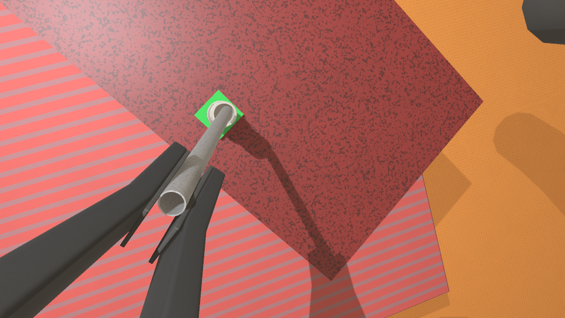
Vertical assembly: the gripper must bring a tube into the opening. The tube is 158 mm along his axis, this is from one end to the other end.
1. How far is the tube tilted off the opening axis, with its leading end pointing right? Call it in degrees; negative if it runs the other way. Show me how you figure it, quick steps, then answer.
Leading end at [226, 111]
50 mm back along its center line: [218, 126]
If it were straight, that would be at [232, 110]
The difference has a component of 14.8 px left
At about 1.89 px/mm, that's 14.8 / 1.89 = 7.8 mm
Its tail end leans asin(7.8 / 50) = 9° that way, so its leading end points right
So: +9
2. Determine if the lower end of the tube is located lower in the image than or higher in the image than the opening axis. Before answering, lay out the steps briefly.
Leading end at [226, 111], opening at [224, 113]
Gap along the axis ≈ 15.5 mm
Pushed straight in, it lands at [225, 111]
Its miss has a component of 2.1 px up in the image
Scale that way ≈ 1.44 px/mm
Offset = 2.1 / 1.44 = 1.5 mm
So: higher
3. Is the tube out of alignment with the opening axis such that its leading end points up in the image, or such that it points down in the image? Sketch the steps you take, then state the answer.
Leading end at [226, 111]
50 mm back along its center line: [218, 126]
If it were straight, that would be at [232, 110]
The difference has a component of 15.8 px down in the image
At about 1.88 px/mm, that's 15.8 / 1.88 = 8.4 mm
Its tail end leans asin(8.4 / 50) = 10° that way, so its leading end points up in the image
So: up
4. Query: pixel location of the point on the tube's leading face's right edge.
[232, 111]
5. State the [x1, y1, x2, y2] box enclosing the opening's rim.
[213, 103, 234, 124]
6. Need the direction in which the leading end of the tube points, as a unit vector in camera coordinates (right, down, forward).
[-0.05, -0.27, 0.96]
